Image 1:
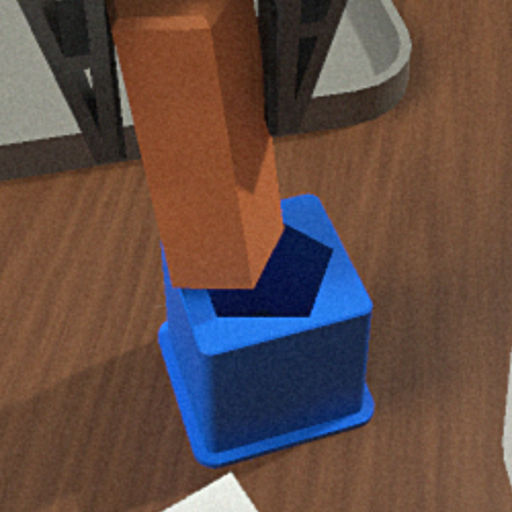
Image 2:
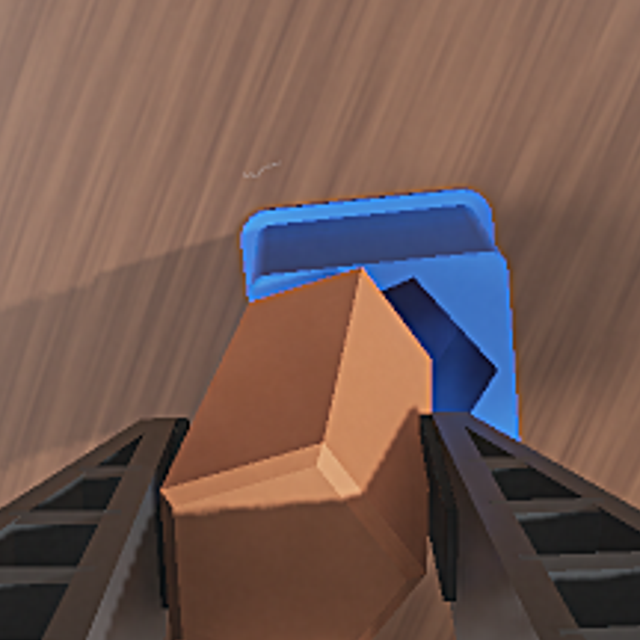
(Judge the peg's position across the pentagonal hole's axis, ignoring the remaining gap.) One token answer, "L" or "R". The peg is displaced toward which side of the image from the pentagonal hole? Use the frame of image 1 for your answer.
L
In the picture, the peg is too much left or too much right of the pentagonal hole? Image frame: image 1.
Too much left
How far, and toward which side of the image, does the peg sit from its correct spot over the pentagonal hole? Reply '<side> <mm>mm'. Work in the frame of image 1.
left 7mm
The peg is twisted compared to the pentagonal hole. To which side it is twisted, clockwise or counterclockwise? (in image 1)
Clockwise
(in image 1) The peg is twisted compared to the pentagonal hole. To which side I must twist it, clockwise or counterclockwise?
Counterclockwise
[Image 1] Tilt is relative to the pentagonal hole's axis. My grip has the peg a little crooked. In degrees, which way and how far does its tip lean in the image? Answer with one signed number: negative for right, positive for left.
-6°
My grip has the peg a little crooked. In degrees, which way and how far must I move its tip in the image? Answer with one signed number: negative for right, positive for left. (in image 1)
6°
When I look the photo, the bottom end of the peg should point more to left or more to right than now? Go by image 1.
left
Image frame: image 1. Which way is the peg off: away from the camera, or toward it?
away
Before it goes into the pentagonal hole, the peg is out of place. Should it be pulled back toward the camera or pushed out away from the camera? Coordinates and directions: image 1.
Pulled back
